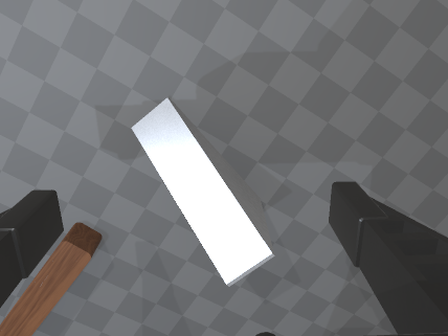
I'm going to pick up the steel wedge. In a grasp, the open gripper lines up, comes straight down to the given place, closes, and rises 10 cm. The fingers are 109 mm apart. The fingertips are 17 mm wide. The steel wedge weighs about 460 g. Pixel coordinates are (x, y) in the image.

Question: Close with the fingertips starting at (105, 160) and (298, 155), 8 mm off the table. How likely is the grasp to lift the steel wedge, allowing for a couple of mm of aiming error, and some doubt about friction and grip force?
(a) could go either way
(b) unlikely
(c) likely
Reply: c
